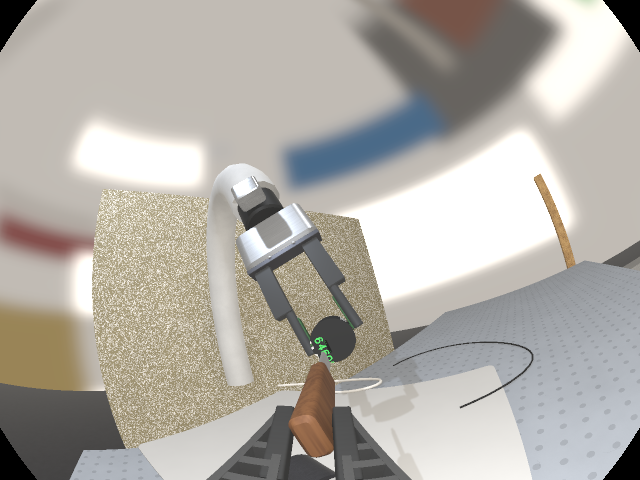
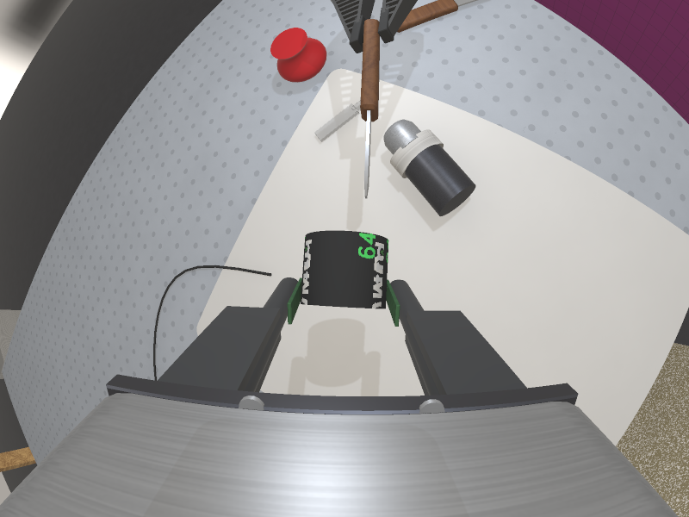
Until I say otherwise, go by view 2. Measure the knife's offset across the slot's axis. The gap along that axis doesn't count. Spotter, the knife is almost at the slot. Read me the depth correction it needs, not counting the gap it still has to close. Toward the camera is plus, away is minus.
+2.5 mm

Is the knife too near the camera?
No

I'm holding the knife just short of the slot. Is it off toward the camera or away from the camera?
It's off away from the camera.

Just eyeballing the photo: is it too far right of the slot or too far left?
It's too far right.
